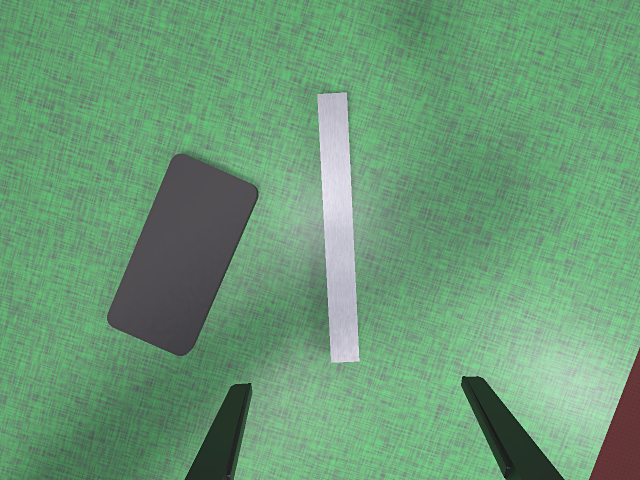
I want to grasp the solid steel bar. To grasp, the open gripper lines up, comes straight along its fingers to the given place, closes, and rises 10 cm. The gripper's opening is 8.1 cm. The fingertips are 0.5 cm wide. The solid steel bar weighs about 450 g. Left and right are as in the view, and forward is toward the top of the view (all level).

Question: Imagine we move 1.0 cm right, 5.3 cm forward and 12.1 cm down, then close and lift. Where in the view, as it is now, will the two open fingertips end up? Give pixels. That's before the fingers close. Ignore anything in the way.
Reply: (298, 235) and (412, 231)

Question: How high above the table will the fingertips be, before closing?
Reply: 2.3 cm

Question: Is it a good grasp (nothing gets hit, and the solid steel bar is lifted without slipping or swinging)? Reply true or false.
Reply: false
